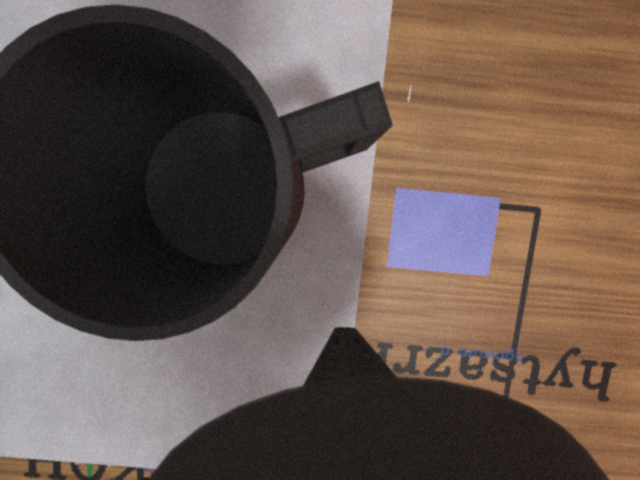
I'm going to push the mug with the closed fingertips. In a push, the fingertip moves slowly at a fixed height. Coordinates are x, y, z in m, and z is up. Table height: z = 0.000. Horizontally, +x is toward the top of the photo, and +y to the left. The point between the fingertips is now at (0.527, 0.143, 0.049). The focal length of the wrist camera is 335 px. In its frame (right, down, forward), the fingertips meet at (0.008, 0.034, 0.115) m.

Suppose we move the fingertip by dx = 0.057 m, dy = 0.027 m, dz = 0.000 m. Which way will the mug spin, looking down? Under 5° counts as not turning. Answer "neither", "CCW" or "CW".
CCW
